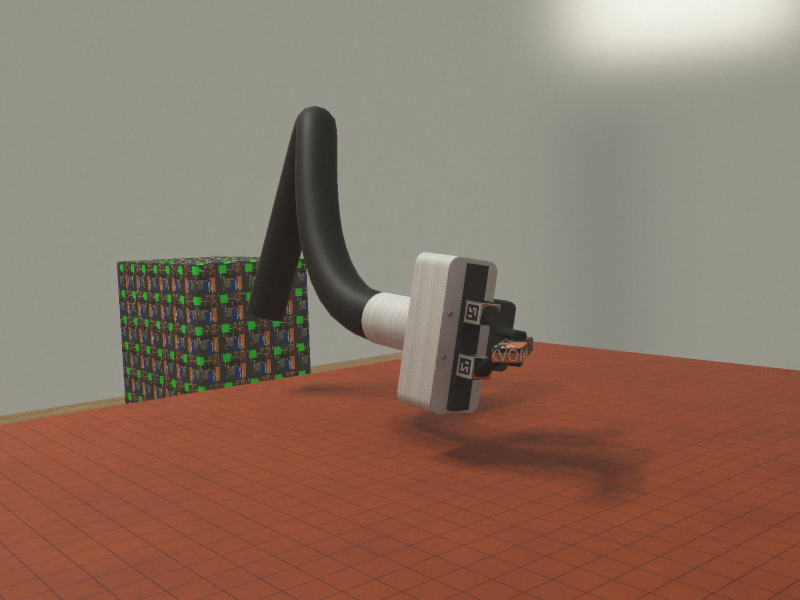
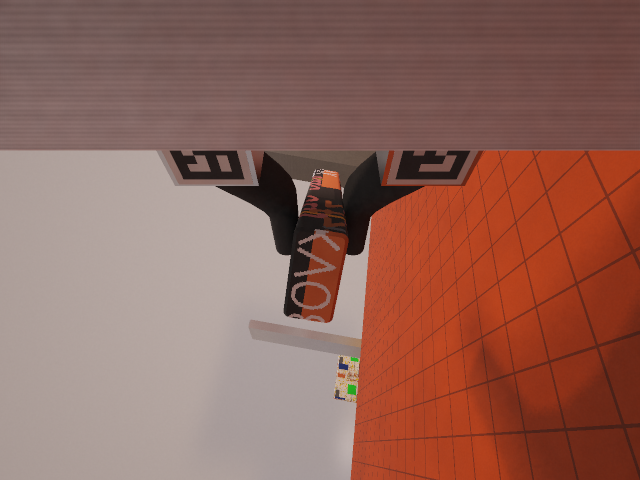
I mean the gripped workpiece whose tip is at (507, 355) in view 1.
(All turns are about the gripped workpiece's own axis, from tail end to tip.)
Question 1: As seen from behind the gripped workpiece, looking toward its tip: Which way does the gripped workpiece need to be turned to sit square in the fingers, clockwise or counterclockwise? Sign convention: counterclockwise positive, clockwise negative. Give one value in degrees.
8.9
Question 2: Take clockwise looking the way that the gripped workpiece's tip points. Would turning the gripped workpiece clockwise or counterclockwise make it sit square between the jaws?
Counterclockwise
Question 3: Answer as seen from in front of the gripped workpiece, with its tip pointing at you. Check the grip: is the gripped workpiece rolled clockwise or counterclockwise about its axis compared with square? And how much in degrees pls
Counterclockwise, 8.9 degrees
